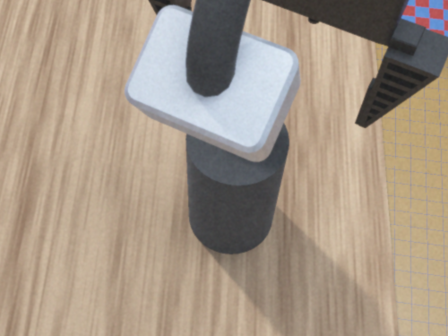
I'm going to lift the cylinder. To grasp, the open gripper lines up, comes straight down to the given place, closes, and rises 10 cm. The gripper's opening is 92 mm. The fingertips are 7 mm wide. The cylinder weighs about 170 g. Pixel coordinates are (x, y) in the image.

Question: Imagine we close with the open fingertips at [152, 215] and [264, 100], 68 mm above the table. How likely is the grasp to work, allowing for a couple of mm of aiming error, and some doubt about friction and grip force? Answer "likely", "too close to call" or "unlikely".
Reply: too close to call
